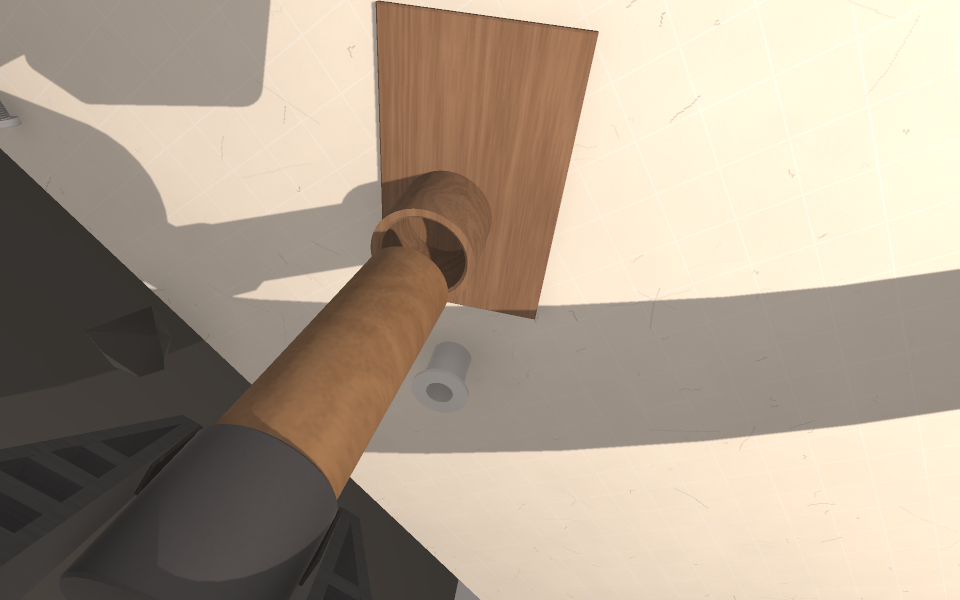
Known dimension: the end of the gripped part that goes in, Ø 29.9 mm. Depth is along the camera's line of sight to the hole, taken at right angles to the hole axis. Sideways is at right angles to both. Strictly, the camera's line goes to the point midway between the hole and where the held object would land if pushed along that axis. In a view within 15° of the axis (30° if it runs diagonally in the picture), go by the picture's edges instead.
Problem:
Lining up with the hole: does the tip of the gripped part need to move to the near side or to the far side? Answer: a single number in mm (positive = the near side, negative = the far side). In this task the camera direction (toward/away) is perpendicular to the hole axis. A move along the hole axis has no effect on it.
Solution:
1.8

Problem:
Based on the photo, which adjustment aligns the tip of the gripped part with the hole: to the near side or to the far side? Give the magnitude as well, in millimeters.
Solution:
1.8 mm to the near side

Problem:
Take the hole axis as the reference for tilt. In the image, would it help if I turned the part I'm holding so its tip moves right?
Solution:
No

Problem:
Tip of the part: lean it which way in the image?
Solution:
Left

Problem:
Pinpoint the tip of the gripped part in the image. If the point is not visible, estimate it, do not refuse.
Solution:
(408, 283)

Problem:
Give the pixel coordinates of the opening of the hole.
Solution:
(422, 258)

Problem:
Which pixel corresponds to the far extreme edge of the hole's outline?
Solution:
(405, 287)

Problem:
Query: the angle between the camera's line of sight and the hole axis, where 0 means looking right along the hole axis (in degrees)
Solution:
36

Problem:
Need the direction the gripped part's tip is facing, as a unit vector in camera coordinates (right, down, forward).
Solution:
[0.25, -0.54, 0.80]

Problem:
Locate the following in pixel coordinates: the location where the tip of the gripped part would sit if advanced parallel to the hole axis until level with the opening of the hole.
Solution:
(420, 262)

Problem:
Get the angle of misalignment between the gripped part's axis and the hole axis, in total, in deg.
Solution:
4
